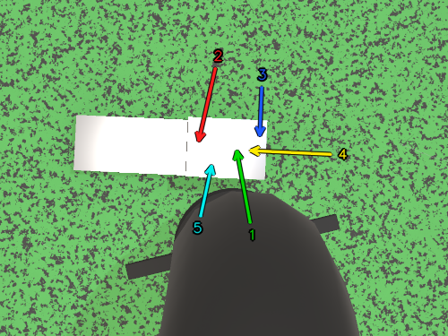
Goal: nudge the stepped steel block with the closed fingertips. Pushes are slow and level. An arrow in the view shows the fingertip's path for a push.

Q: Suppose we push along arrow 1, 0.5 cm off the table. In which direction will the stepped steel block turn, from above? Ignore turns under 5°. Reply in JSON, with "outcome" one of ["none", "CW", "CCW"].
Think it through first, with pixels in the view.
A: The push goes from [250, 222] to [236, 151].
In the view, it goes mostly up.
The center of mass is at [196, 147].
The push's line passes right of the center of mass.
Pushing up, right of the center of mass, turns it counterclockwise.
Answer: {"outcome": "CCW"}
